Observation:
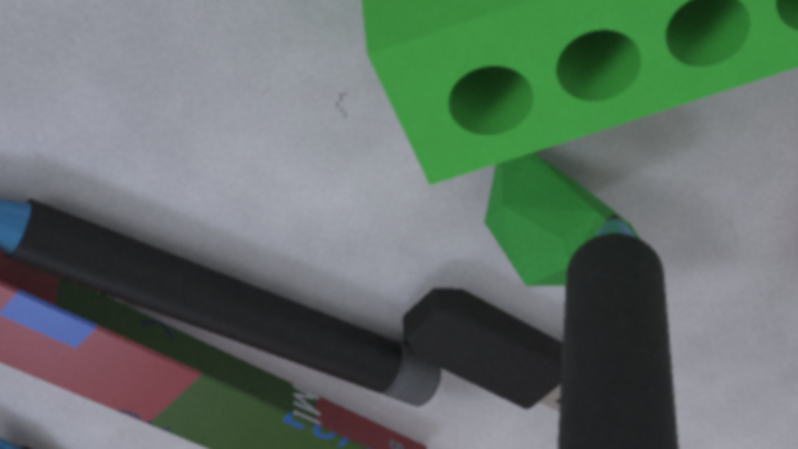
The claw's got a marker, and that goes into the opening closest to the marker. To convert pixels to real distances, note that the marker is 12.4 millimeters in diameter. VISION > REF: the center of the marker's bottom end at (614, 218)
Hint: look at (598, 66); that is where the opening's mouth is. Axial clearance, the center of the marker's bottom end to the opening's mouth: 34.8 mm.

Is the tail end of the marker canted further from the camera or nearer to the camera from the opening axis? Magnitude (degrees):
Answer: nearer, 19°
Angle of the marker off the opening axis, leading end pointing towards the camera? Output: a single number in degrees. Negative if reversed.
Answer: -19
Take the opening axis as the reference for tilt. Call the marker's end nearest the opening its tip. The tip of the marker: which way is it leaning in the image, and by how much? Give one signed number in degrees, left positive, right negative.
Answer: -6°
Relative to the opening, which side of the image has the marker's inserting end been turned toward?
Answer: Right
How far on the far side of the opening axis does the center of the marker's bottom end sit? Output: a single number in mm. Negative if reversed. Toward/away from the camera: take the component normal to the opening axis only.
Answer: -1.1
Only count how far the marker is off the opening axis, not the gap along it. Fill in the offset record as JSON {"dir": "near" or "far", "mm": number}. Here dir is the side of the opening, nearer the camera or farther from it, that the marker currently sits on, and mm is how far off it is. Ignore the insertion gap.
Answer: {"dir": "near", "mm": 1.1}
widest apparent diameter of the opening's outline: 86 px
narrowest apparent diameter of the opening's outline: 69 px
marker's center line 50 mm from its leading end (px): (617, 422)
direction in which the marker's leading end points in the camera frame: [0.02, -0.50, 0.86]
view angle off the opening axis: 38°
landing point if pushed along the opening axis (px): (573, 67)
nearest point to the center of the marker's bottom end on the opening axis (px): (642, 216)
